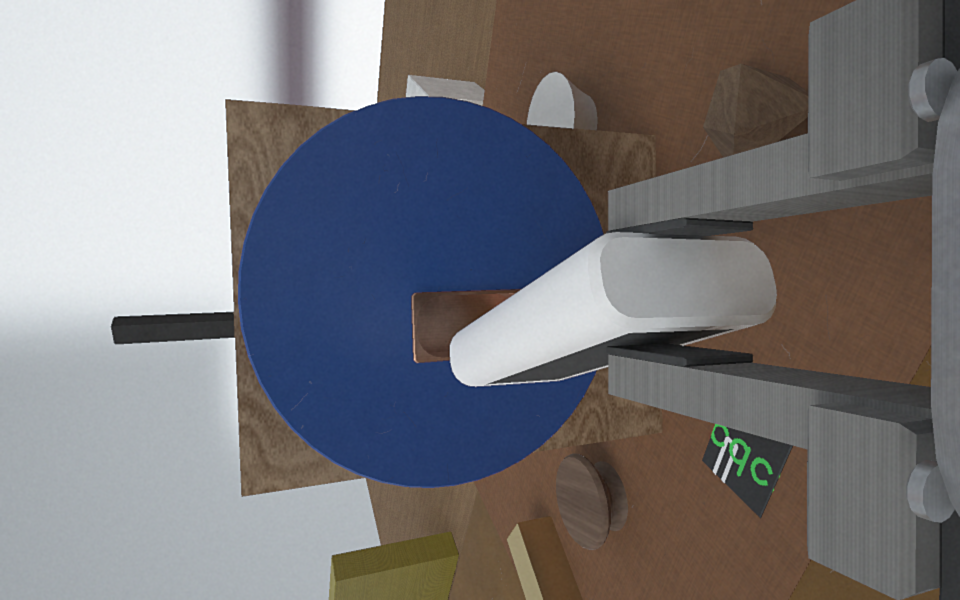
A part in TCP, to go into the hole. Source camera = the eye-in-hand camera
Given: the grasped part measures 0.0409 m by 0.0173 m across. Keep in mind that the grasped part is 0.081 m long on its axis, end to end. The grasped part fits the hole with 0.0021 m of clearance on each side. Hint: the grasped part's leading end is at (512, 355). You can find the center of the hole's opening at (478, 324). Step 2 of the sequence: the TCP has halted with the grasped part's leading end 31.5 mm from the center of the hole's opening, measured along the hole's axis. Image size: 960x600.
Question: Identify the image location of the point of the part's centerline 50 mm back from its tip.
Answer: (600, 317)
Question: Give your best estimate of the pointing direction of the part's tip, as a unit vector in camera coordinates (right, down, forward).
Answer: [-0.34, 0.26, 0.90]
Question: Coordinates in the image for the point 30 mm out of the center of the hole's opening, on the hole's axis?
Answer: (514, 329)
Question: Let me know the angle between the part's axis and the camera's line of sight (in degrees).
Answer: 26°
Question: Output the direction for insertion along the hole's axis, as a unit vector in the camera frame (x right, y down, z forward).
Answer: [-0.37, -0.01, 0.93]
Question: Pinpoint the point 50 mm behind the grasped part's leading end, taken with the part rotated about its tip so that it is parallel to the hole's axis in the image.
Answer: (607, 377)
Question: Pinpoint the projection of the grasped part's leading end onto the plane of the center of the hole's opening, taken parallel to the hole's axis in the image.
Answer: (475, 346)
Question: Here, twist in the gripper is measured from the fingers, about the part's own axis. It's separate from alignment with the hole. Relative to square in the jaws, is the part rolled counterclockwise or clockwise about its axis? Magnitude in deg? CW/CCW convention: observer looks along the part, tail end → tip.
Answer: 0°
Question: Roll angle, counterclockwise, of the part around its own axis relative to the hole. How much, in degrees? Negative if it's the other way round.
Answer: -2
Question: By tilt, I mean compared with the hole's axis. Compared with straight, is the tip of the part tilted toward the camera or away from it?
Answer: The tip is tilted 4° away from the camera.
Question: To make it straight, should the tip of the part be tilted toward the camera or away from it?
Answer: The tip should be tilted 4° toward the camera.
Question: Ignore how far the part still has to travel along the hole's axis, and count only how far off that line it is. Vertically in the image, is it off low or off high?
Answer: Low
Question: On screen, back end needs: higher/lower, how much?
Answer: Lower, 15°
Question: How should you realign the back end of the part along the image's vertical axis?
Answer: Tilt it down
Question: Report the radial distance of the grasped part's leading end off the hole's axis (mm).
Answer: 8 mm
